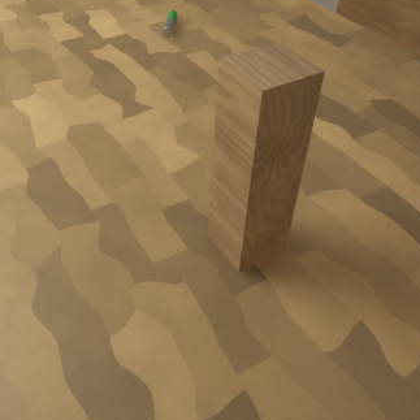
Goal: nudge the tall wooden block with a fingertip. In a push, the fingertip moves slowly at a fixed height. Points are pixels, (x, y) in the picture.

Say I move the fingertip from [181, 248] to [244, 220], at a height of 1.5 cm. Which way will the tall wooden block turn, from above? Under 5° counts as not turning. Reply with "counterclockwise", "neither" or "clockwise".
clockwise
